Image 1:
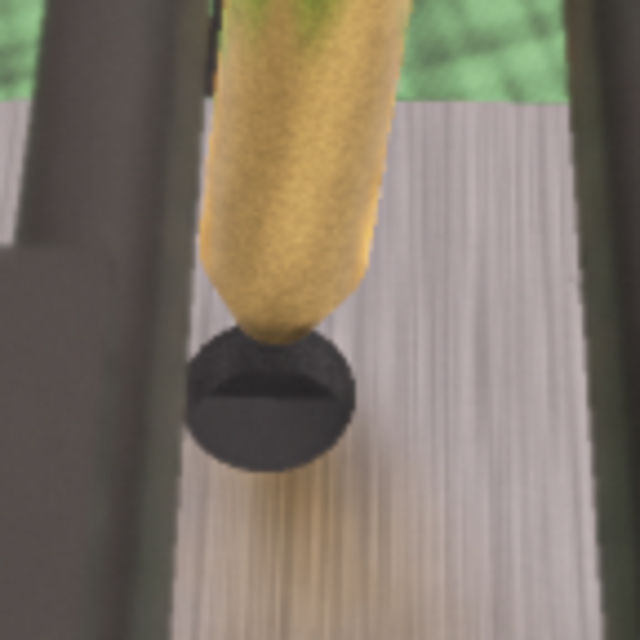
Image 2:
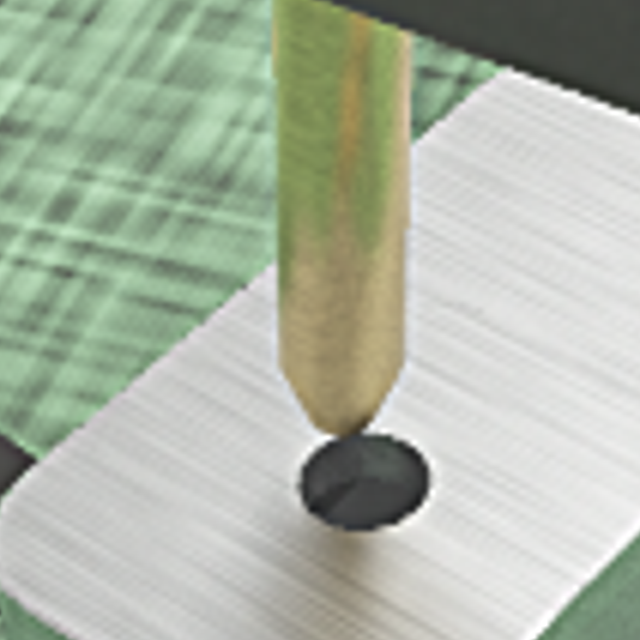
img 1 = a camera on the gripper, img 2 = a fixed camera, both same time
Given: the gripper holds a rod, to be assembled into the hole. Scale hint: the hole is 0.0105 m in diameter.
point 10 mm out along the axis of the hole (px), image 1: (264, 296)
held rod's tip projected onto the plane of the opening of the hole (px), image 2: (345, 464)
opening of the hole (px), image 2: (364, 481)
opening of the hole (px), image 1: (267, 394)
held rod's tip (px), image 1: (276, 305)
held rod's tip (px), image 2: (341, 413)
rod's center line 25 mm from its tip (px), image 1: (312, 37)
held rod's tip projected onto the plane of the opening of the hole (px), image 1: (277, 361)
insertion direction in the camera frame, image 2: [0.05, 0.74, 0.67]
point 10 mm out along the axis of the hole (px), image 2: (357, 391)
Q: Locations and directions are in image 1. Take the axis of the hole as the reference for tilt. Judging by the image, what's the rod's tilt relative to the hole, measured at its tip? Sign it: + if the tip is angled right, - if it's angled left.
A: -5.5°
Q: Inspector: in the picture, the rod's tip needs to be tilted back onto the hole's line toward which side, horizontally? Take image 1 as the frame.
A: Right
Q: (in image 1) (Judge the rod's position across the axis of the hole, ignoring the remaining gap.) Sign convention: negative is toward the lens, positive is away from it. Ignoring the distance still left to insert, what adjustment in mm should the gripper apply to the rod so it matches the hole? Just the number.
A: -2
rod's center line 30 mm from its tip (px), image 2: (342, 99)
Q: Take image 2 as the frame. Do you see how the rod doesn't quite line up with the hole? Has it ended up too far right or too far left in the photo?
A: It's ended up too far left.
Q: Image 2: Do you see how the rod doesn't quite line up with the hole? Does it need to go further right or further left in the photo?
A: It needs to go further right.
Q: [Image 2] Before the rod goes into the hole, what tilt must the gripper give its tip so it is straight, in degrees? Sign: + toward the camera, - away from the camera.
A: -4.0°
